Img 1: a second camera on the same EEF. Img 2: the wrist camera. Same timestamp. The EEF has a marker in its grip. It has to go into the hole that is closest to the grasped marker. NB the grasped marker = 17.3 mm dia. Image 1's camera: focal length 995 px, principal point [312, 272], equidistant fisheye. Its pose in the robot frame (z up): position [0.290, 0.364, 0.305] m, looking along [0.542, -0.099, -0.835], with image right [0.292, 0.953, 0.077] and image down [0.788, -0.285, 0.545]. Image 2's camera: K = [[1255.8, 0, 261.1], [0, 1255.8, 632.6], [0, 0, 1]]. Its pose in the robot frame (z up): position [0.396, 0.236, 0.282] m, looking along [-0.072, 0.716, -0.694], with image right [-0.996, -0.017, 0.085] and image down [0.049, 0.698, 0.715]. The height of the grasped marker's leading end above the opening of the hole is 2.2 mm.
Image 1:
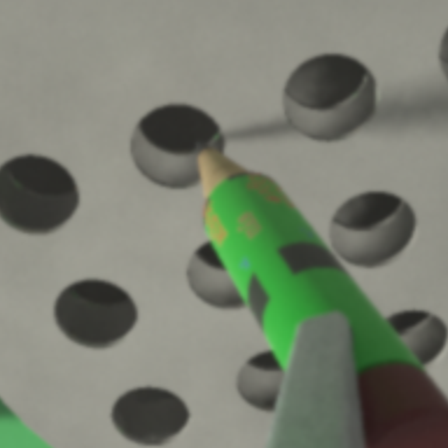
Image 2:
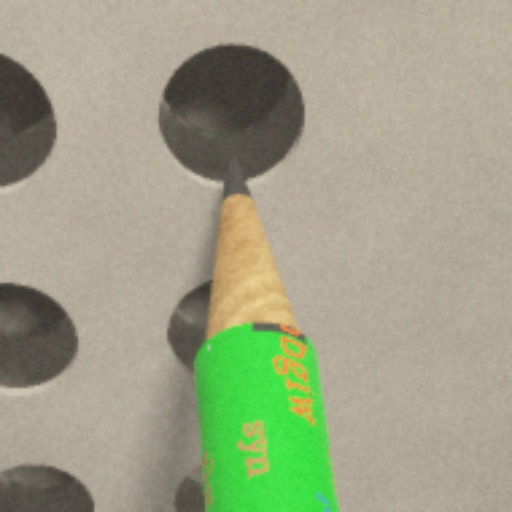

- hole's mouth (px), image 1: [177, 147]
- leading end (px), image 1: [199, 144]
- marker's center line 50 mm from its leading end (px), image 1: [257, 230]
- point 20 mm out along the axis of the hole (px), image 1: [173, 186]
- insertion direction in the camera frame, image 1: [-0.08, -0.55, 0.83]
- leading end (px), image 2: [232, 160]
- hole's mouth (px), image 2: [231, 119]
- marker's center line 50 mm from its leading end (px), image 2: [261, 414]
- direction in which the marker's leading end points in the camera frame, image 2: [-0.09, -0.87, 0.48]
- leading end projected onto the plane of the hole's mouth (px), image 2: [231, 154]
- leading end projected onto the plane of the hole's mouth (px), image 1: [199, 140]
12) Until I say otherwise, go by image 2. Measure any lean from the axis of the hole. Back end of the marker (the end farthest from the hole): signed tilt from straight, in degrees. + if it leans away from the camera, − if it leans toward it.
15°
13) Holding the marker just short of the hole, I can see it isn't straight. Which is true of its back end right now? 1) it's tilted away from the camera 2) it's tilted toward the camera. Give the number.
1
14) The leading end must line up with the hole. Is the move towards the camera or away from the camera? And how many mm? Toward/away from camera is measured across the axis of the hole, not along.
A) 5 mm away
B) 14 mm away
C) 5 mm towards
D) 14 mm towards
C
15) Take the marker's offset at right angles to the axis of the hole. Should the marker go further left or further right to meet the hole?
right
